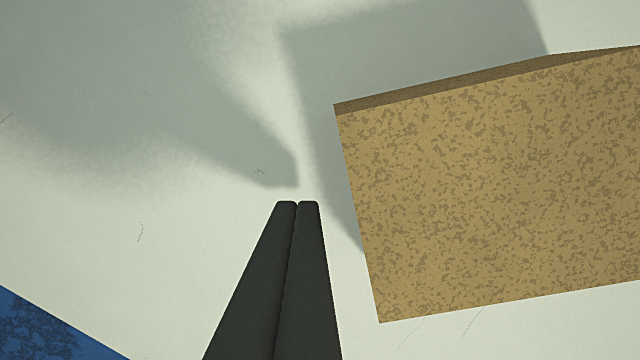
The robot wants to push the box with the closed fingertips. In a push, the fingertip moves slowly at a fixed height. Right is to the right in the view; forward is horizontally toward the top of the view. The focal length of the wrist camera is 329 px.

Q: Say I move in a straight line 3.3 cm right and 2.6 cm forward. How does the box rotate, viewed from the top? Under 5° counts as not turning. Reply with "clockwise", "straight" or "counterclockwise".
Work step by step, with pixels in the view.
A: The push goes from [298, 212] to [406, 133].
In the view, it goes mostly right.
The center of mass is at [469, 180]. Projected to the push's height, it's at [464, 177].
The push's line passes above the center of mass.
Pushing right, above the center of mass, turns it clockwise.
Answer: clockwise
